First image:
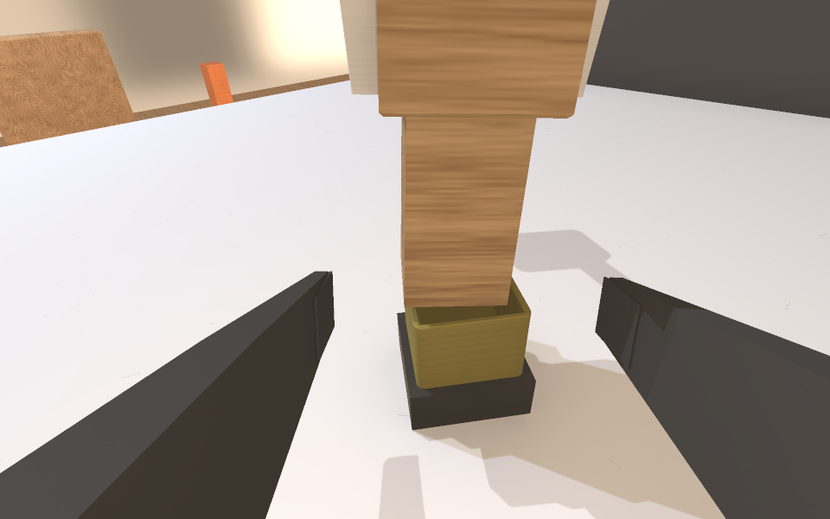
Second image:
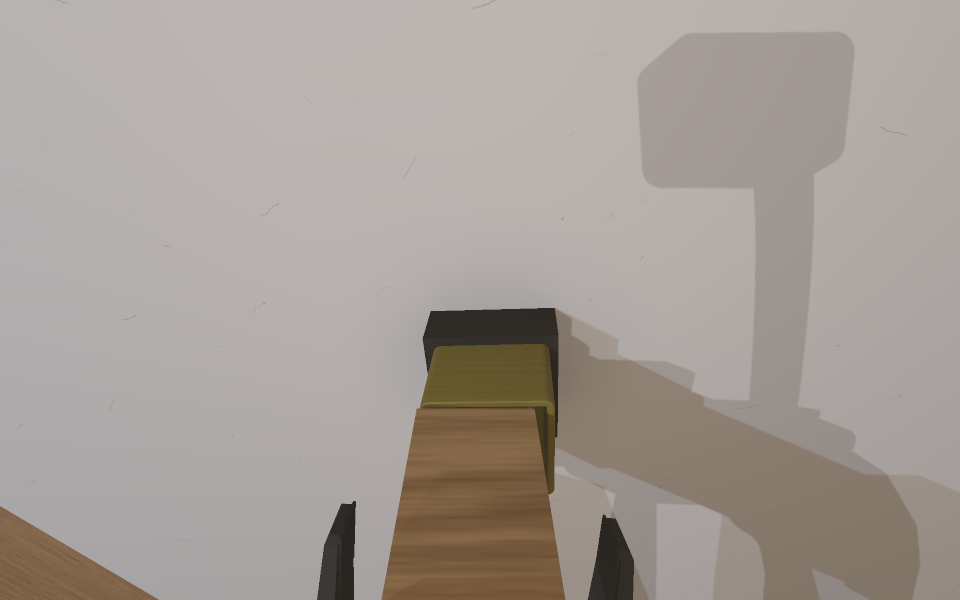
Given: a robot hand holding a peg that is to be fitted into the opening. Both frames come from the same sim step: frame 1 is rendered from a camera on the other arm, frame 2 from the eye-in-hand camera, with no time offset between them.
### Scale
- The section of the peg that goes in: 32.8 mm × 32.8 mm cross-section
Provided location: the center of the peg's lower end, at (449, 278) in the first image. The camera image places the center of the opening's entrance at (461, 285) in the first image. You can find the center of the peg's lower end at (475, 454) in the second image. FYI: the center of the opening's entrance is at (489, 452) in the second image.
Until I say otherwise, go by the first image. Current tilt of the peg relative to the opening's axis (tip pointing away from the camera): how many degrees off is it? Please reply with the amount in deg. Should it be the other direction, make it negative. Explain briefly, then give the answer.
If it were straight, the peg would be seen about 54° from end-on
It's seen about 58° from end-on
Its tail end leans 58 - 54 = 4° away from the camera, so its tip points toward the camera
Final answer: -4
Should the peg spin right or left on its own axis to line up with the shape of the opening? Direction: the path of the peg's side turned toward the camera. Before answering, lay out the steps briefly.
Across its tip, its midline runs from (402, 279) to (495, 278)
Matched to the opening, that would run from (402, 281) to (494, 276)
So it's rolled about 4° left
Final answer: Right
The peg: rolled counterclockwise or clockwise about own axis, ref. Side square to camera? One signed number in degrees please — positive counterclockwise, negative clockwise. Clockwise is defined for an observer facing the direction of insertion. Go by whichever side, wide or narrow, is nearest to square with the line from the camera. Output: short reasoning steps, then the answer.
Across its tip, its midline runs from (402, 279) to (495, 278)
Square to the camera, that would run from (402, 275) to (496, 282)
So it's rolled about 10° counterclockwise
Final answer: 10
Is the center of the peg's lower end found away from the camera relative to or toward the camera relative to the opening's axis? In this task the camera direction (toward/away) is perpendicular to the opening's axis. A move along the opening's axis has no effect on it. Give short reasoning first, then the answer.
The first image: tip at (449, 278), opening at (461, 285)
The second image: tip at (475, 454), opening at (489, 452)
Let g be the gap along the axis, d the offset away from the first image's camera, and s the offset to the right in the first image
s ≈ -4.3 mm
In the first image it looks 2.2 mm out along the axis: 0.8 g + 0.6 d + 0.01 s = 2.2
In the second image it looks 0.8 mm out along the axis: 0.72 g - 0.69 d + 0.09 s = 0.8
Solving: g = 2.3 mm, d = 0.7 mm
Final answer: Away
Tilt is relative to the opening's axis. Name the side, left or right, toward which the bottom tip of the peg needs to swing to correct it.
right
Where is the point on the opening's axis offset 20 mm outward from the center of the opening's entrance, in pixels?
(462, 236)
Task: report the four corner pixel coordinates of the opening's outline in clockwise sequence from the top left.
(407, 264), (494, 254), (524, 311), (420, 323)
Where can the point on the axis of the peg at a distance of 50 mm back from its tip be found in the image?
(459, 133)
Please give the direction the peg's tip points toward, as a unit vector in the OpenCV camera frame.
[-0.02, 0.87, 0.49]
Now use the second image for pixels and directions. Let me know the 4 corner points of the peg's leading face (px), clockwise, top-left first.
(416, 408), (534, 408), (528, 495), (421, 495)
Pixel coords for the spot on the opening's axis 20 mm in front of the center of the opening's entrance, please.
(486, 509)
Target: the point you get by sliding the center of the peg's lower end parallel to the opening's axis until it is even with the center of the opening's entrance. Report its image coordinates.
(476, 448)
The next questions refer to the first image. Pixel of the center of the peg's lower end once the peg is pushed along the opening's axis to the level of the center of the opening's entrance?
(449, 284)
